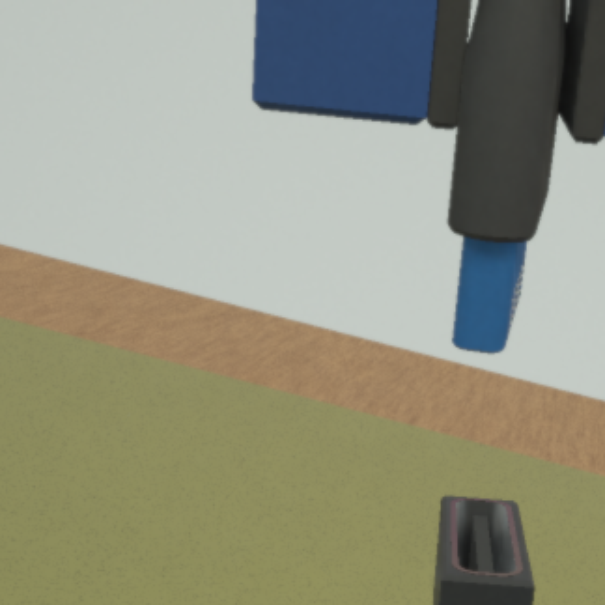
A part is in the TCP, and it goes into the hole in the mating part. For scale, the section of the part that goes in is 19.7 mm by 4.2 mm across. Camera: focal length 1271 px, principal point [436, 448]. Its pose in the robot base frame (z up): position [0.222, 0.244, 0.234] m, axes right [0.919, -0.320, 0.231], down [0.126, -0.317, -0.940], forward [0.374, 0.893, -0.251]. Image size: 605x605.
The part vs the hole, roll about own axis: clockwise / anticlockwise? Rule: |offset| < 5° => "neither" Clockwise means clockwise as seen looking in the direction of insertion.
clockwise

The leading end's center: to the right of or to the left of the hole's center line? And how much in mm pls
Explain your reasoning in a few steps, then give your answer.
Leading end at [488, 318], hole at [483, 533]
Gap along the axis ≈ 18.3 mm
Pushed straight in, it lands at [469, 523]
Its miss has a component of 15.1 px to the left
Scale that way ≈ 11.41 px/mm
Offset = 15.1 / 11.41 = 1.3 mm
So: 1.3 mm left

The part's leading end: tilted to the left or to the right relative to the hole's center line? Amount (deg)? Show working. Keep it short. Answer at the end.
Leading end at [488, 318]
20 mm back along its center line: [516, 77]
If it were straight, that would be at [510, 75]
The difference has a component of 6.1 px to the right
At about 12.44 px/mm, that's 6.1 / 12.44 = 0.5 mm
Its back end leans asin(0.5 / 20) = 1° that way, so its leading end points to the left
So: 1° left

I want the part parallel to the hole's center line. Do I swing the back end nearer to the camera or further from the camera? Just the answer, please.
further

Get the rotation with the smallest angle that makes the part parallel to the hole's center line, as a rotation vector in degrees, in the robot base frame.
[-8, 2, -1]

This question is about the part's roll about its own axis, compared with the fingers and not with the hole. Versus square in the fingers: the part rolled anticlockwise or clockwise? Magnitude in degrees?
7° clockwise

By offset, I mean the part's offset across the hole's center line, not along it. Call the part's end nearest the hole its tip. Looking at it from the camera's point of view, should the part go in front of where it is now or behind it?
front

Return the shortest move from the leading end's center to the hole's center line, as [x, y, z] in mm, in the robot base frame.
[0.1, -3.0, 0.2]

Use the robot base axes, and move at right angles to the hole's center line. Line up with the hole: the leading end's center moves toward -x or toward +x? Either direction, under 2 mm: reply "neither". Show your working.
Move to the right ≈ 1.3 mm, along [0.91, -0.38, 0.15]
Move further from the camera ≈ -2.8 mm, along [0.39, 0.92, -0.01]
x: 1.3 × 0.91 + -2.8 × 0.39 = 0.1 mm
So: neither

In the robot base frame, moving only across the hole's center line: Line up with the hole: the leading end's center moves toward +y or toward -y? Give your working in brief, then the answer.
Move to the right ≈ 1.3 mm, along [0.91, -0.38, 0.15]
Move further from the camera ≈ -2.8 mm, along [0.39, 0.92, -0.01]
y: 1.3 × -0.38 + -2.8 × 0.92 = -3.1 mm
So: -y

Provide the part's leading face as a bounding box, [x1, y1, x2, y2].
[453, 288, 519, 354]

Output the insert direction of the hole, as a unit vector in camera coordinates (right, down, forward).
[-0.08, 0.97, 0.24]

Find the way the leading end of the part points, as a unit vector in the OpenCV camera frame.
[-0.10, 0.92, 0.38]

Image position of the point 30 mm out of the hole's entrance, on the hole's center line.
[517, 181]

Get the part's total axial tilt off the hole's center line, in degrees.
8
